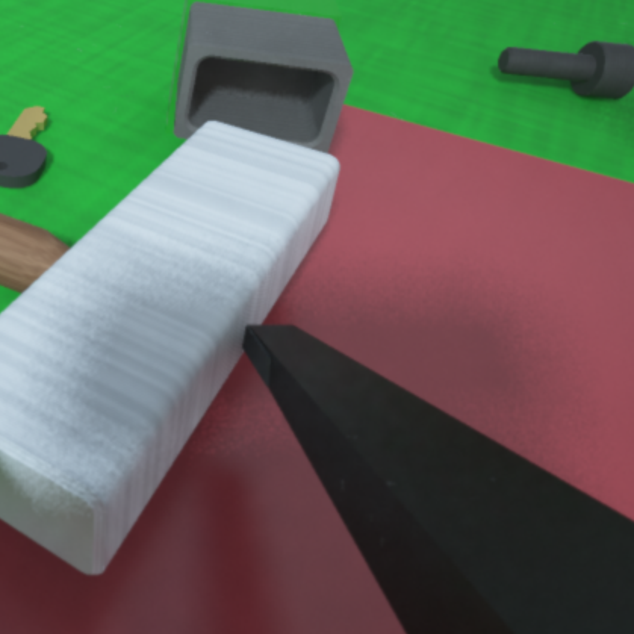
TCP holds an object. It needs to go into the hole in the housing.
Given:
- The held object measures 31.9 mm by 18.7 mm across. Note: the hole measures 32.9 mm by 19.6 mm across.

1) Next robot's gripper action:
Swing the object's tail end 24° to the right and 7° further from the camera, pivoting on its leading end. Twist it 4° clockwise, as seen from its tail end. Shift the object 7.4 mm nearer to the camera. Then guide it straight in.
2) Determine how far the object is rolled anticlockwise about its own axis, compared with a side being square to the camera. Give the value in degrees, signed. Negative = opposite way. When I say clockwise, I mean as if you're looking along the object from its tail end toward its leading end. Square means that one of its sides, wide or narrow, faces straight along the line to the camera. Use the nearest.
25
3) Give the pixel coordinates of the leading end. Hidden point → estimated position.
[265, 170]
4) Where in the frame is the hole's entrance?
[259, 103]
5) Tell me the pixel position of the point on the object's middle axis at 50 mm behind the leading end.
[162, 294]
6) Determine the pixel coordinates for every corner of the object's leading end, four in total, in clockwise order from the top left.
[209, 121], [337, 158], [323, 221], [202, 180]
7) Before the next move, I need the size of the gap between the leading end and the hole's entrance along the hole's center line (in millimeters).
19.2 mm
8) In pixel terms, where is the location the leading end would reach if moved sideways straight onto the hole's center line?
[264, 142]
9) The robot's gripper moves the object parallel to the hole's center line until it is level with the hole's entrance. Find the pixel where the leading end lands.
[260, 129]
